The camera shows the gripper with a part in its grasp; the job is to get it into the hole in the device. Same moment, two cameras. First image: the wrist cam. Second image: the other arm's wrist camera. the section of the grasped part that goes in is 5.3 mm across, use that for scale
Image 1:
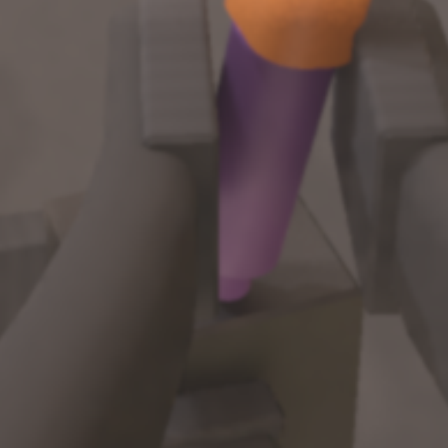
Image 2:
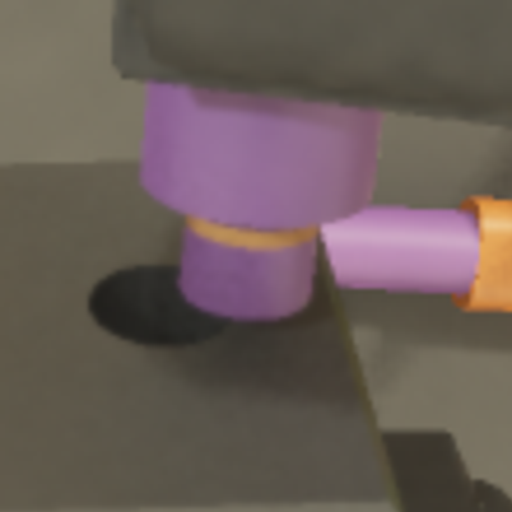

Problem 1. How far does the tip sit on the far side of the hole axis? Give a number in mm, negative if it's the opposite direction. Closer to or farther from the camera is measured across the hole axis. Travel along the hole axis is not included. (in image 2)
-1

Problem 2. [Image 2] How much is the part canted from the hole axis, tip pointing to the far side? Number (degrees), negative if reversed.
-11

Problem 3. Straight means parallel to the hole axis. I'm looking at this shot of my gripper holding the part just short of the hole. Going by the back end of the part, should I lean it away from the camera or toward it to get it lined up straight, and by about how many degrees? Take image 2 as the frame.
Toward the camera, 11°
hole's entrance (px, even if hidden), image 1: [221, 267]
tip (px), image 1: [222, 282]
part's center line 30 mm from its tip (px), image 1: [288, 27]
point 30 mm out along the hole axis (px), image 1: [222, 16]
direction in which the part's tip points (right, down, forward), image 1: [-0.16, 0.84, 0.51]
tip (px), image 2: [244, 294]
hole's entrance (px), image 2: [161, 304]
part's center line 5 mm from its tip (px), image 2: [256, 180]
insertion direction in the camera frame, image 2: [0.02, 0.78, 0.62]
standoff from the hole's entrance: 1 mm
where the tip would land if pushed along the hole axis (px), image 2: [242, 318]
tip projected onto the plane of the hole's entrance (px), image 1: [222, 291]
